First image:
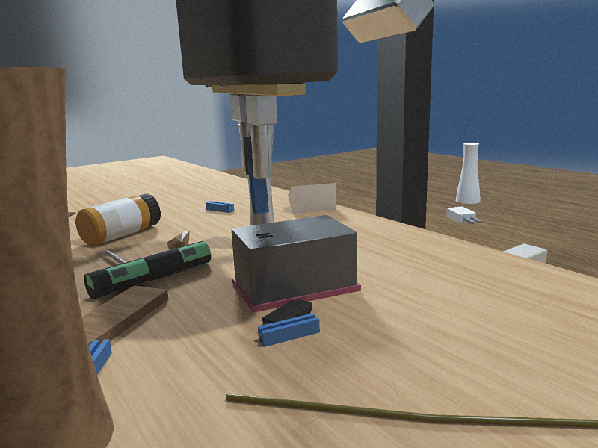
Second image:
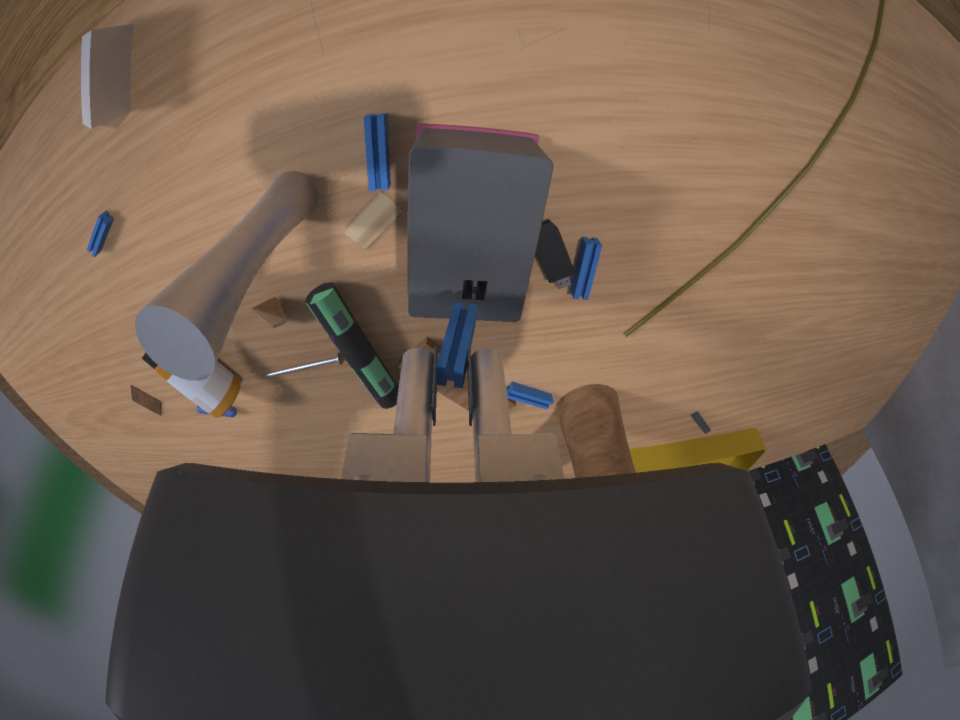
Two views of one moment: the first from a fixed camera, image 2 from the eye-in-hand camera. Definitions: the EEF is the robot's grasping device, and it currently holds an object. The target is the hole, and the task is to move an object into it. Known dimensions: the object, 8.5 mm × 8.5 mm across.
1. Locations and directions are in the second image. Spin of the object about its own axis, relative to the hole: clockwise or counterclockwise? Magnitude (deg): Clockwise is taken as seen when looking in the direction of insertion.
3° counterclockwise

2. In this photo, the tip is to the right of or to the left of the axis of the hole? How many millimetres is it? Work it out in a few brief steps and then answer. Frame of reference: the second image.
Tip at (465,312), hole at (474,290)
Gap along the axis ≈ 15.0 mm
Pushed straight in, it lands at (464,290)
Its miss has a component of 9.5 px left
Scale that way ≈ 2.44 px/mm
Offset = 9.5 / 2.44 = 3.9 mm
Answer: 3.9 mm left
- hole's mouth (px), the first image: (264,235)
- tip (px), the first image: (260,212)
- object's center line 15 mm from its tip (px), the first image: (258,189)
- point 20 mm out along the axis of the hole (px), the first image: (262,206)
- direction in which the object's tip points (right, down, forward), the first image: [0.09, 0.99, 0.13]
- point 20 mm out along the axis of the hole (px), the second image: (476,321)
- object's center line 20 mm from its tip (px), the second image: (456,347)
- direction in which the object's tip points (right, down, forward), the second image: [0.12, -0.69, 0.71]
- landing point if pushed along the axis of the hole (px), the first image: (262,234)
